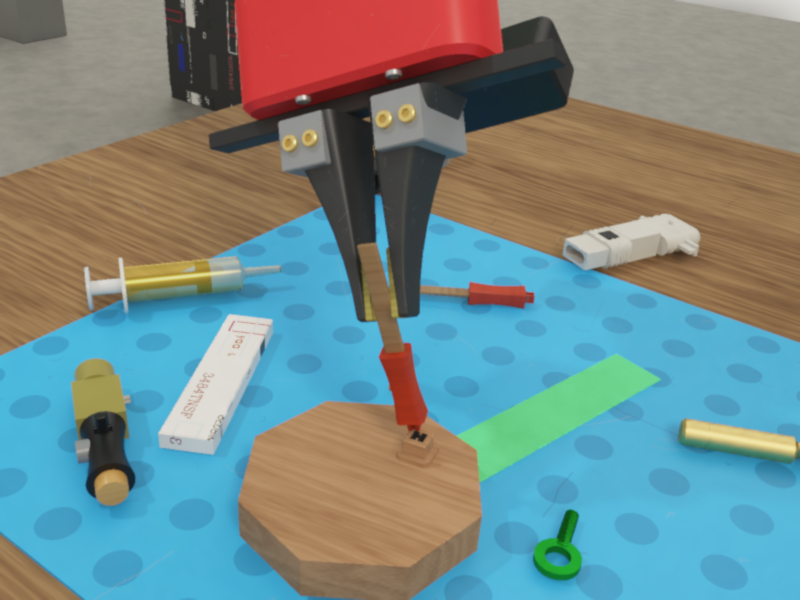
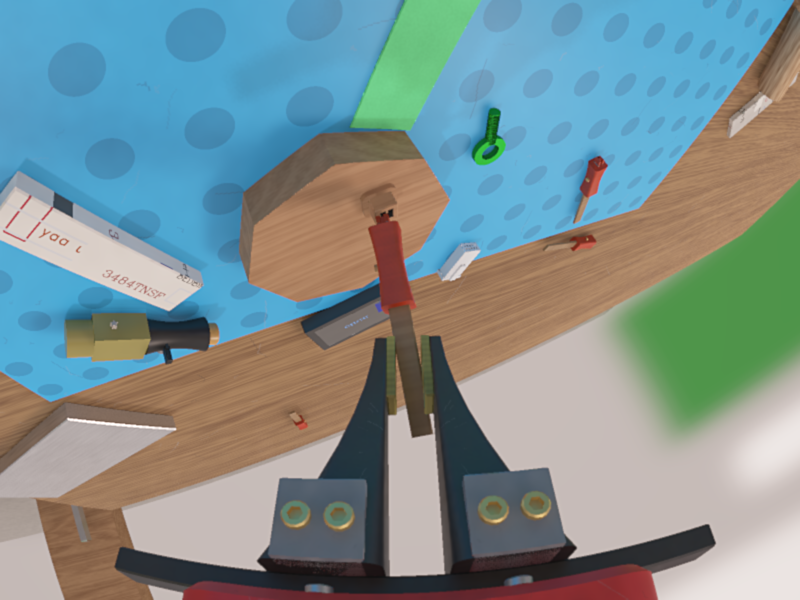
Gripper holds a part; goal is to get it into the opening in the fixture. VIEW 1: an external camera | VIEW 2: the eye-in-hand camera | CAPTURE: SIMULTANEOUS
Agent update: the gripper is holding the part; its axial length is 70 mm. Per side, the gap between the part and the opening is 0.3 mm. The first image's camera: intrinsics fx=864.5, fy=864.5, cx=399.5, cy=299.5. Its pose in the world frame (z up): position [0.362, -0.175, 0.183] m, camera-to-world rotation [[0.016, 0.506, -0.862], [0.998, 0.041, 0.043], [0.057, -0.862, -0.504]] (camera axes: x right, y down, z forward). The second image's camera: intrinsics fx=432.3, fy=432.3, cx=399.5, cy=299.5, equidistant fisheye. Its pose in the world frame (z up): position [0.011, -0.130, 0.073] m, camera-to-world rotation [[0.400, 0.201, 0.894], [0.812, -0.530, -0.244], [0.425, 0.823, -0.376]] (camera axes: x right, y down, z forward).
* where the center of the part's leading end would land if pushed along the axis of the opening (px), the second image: (380, 213)
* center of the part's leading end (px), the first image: (415, 427)

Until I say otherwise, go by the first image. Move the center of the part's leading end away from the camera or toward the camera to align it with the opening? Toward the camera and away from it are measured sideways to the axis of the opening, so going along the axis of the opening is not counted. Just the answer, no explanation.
toward

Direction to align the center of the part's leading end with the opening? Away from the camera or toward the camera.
toward
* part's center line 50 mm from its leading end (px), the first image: (382, 302)
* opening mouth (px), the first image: (418, 436)
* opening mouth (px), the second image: (387, 214)

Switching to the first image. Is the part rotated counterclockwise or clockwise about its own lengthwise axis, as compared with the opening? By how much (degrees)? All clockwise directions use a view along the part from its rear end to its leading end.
Can't tell exactly from this view: somewhere between 2 deg counterclockwise and 33 deg counterclockwise. A closer look or another angle would help.

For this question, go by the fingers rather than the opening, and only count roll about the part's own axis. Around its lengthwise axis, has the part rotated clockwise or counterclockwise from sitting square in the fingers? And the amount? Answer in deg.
Can't tell exactly from this view: somewhere between 14 deg clockwise and 17 deg counterclockwise. I'd look again from closer, or from another side.
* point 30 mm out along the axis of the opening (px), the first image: (425, 364)

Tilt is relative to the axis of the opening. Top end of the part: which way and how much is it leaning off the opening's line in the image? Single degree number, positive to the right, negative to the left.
-16°

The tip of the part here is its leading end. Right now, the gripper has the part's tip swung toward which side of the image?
Right
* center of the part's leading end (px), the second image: (382, 217)
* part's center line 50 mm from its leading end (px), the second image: (409, 366)
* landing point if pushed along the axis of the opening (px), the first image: (415, 431)

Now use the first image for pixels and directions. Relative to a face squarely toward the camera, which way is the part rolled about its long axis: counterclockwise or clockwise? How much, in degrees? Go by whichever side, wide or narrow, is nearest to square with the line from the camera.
Can't tell exactly from this view: probably between 43 deg clockwise and 12 deg clockwise. I'd look again from closer, or from another side.
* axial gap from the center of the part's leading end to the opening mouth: 1.7 mm

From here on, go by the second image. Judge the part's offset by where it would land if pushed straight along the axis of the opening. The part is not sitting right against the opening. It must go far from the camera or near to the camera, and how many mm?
Far from the camera, by 2.4 mm.

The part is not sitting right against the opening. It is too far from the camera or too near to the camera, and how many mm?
Too near to the camera, by 2.4 mm.

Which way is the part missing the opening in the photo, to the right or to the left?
It's missing it to the left.

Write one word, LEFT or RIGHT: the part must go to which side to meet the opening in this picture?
RIGHT
